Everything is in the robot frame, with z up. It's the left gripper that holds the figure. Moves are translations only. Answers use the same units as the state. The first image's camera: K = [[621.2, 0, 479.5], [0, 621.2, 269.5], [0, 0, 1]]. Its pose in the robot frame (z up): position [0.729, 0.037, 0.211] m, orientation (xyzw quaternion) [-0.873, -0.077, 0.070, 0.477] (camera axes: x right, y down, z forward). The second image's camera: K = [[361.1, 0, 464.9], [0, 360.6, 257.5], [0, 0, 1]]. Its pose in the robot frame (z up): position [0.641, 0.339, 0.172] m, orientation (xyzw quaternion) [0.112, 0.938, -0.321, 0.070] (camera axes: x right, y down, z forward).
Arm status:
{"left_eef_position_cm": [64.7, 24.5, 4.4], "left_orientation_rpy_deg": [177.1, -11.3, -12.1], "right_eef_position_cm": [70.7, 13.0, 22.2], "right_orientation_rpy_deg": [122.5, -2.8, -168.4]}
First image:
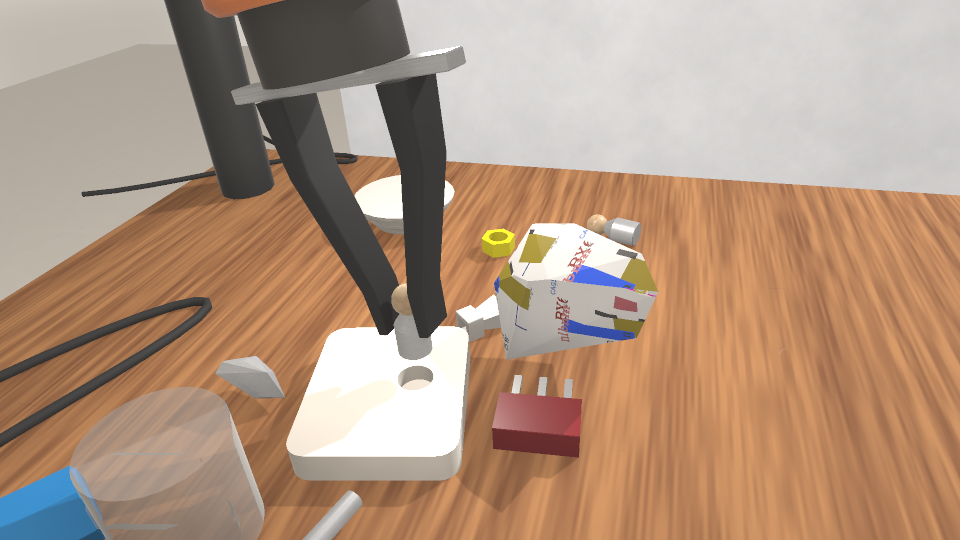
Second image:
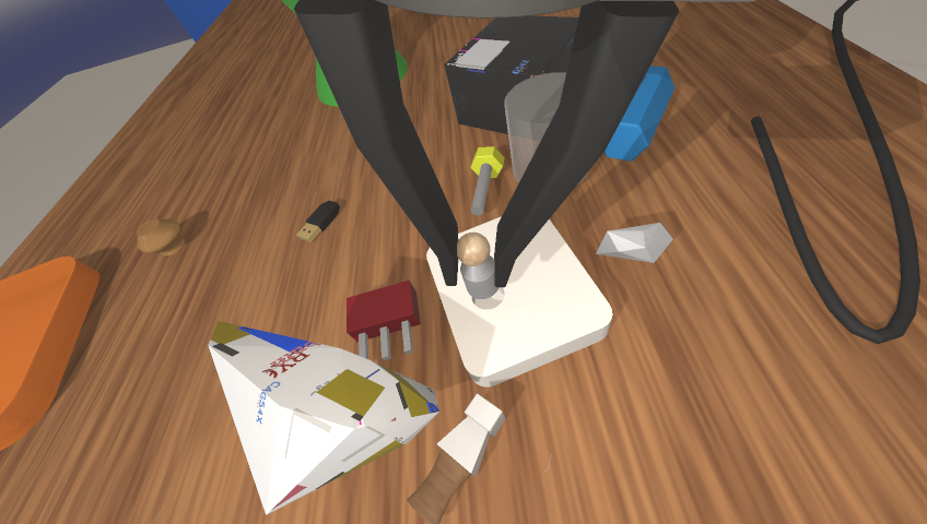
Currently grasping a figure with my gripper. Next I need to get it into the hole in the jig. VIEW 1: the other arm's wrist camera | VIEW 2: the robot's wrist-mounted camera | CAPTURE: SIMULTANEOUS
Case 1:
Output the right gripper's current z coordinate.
22.2

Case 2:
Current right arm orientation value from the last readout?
[122.5, -2.8, -168.4]

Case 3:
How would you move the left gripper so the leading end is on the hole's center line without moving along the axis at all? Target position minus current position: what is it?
[-0.1, -0.3, 0.0]
